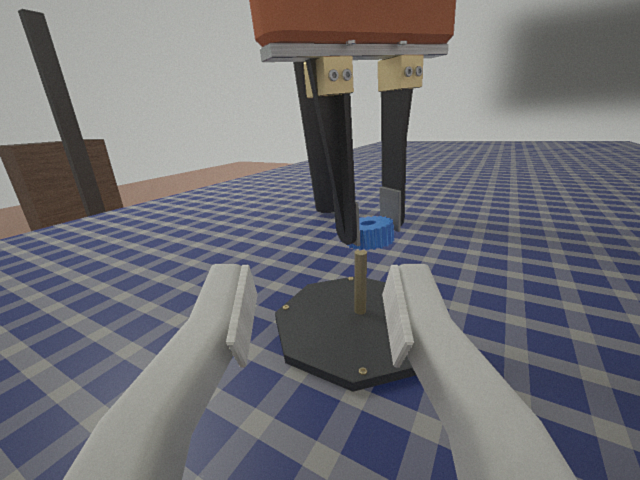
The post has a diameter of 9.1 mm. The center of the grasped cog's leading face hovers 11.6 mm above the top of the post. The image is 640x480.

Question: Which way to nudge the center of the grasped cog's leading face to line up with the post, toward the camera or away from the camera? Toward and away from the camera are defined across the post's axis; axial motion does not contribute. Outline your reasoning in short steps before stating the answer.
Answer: Leading end at [370, 241], post at [360, 252]
Gap along the axis ≈ 11.6 mm
Pushed straight on, it lands at [370, 256]
Its miss has a component of 4.4 px toward the camera
Scale that way ≈ 0.58 px/mm
Offset = 4.4 / 0.58 = 7.6 mm
Answer: Away

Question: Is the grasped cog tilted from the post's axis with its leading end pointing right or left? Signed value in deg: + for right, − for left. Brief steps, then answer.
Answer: Leading end at [370, 241]
10 mm back along its center line: [368, 227]
If it were straight, that would be at [370, 228]
The difference has a component of 1.8 px left
At about 1.49 px/mm, that's 1.8 / 1.49 = 1.2 mm
Its tail end leans asin(1.2 / 10) = 7° that way, so its leading end points right
Answer: 7

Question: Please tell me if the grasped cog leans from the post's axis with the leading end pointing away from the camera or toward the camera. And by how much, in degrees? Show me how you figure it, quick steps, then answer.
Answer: If it were straight, the grasped cog would be seen about 68° from end-on
It's seen about 70° from end-on
Its tail end leans 70 - 68 = 2° away from the camera, so its leading end points toward the camera
Answer: 2° toward

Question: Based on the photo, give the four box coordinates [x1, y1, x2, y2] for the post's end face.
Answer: [354, 249, 367, 254]

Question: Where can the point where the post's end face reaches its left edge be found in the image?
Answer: [354, 252]

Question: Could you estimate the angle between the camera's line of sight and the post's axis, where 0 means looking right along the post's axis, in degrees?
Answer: 66

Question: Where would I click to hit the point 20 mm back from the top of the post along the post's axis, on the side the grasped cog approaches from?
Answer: [361, 226]

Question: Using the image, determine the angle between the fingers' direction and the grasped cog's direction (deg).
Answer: 6

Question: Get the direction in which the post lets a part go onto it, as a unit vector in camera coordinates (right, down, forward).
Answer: [0.04, 0.93, 0.37]

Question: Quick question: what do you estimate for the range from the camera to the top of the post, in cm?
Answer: 22.7 cm

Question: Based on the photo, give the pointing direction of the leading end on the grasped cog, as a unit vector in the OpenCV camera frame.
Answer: [0.15, 0.94, 0.32]

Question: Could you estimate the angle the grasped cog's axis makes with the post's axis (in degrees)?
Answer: 7
